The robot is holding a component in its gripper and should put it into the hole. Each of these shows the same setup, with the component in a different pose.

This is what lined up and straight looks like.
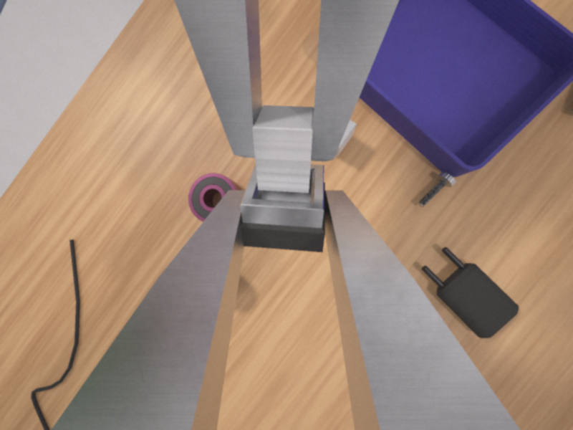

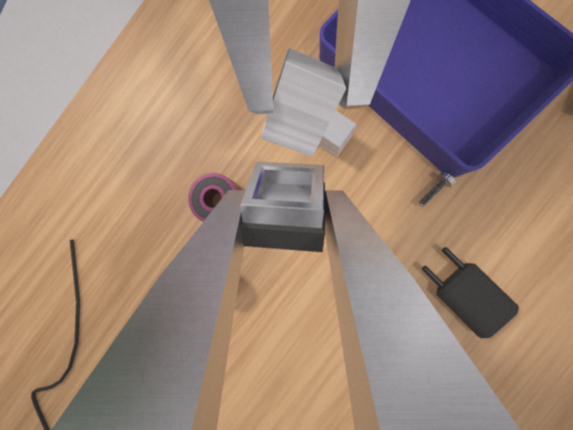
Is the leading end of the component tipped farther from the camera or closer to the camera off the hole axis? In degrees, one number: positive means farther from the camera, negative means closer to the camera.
1
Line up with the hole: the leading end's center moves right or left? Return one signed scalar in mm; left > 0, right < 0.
0.9
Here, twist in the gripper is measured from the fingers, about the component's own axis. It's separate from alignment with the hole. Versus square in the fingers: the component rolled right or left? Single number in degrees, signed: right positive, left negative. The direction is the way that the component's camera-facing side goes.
-11
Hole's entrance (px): (285, 182)
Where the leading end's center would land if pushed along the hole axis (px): (288, 177)
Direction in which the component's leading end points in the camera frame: [-0.34, 0.69, 0.64]
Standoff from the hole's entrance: 18.9 mm

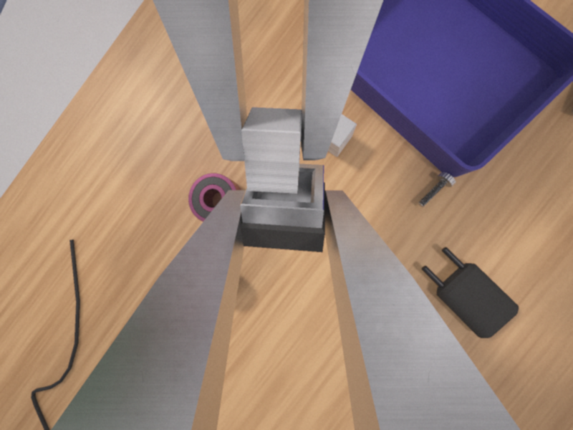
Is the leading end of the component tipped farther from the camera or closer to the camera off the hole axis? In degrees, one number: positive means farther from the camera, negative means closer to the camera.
0
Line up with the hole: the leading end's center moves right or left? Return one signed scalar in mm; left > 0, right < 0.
-4.6
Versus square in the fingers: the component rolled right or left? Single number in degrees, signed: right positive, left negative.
-5
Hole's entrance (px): (285, 182)
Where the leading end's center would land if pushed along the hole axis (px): (274, 180)
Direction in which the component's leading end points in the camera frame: [-0.02, 0.74, 0.67]
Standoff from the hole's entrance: 1.1 mm

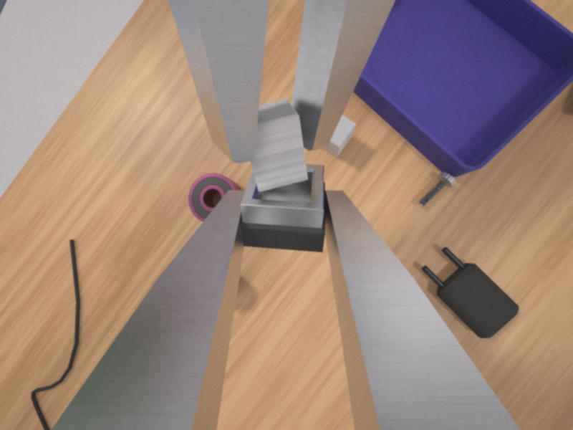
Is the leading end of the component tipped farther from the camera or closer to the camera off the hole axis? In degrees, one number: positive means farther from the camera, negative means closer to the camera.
-3
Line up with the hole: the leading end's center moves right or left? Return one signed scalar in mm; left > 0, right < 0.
-2.7
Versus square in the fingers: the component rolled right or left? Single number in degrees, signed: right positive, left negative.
-25
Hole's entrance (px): (285, 182)
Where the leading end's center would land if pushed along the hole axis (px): (279, 181)
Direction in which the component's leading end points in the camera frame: [0.17, 0.77, 0.62]
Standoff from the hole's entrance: 3.3 mm

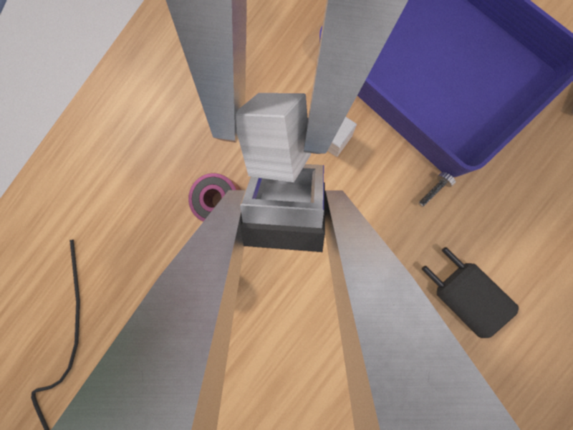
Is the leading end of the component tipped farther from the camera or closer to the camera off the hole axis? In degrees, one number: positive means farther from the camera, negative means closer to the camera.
0
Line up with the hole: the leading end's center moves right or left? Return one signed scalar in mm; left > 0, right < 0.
-2.1
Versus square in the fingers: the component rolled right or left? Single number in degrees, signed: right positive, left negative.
-17
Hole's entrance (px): (285, 182)
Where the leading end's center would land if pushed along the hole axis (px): (280, 178)
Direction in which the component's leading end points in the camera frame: [0.14, 0.73, 0.67]
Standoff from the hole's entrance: 6.1 mm

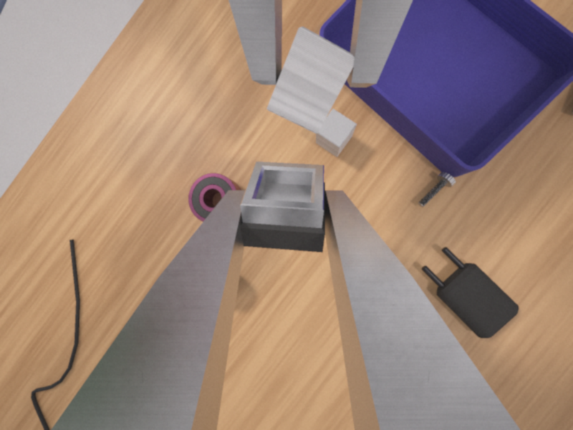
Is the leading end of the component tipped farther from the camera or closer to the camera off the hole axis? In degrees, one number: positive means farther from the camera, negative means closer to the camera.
-5
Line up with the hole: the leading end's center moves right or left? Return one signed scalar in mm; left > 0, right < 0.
3.0
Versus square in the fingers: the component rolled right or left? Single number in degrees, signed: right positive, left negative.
2
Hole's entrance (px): (285, 182)
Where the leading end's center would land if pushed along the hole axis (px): (292, 171)
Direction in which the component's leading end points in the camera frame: [-0.41, 0.73, 0.55]
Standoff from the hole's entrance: 25.5 mm

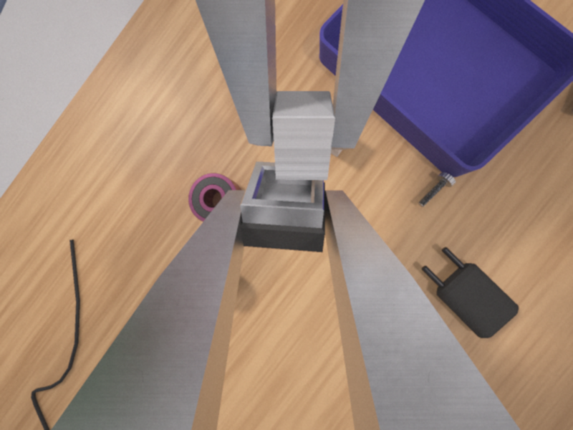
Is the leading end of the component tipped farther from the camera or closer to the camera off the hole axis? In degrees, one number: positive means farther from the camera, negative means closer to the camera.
5
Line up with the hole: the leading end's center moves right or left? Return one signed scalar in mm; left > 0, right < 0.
6.3
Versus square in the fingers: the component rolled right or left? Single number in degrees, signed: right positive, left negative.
4
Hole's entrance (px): (285, 182)
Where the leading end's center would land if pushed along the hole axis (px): (300, 179)
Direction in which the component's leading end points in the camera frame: [0.02, 0.69, 0.73]
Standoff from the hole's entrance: 7.0 mm

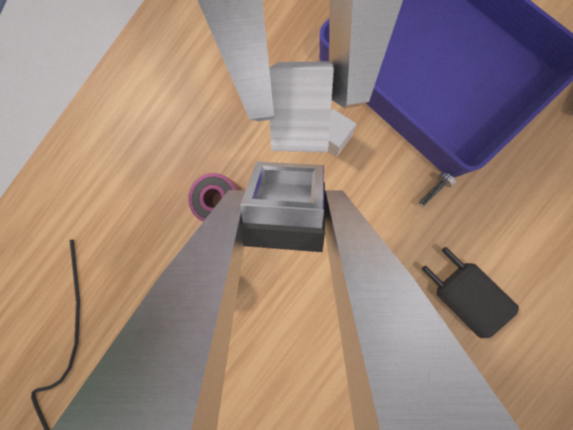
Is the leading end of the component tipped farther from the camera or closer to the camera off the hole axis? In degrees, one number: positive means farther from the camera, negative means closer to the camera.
-8
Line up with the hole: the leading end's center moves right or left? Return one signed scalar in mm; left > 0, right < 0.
6.0
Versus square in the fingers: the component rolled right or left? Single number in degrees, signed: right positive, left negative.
-20
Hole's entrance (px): (285, 182)
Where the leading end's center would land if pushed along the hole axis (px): (300, 181)
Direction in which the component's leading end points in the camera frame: [0.02, 0.83, 0.55]
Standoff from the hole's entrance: 17.9 mm
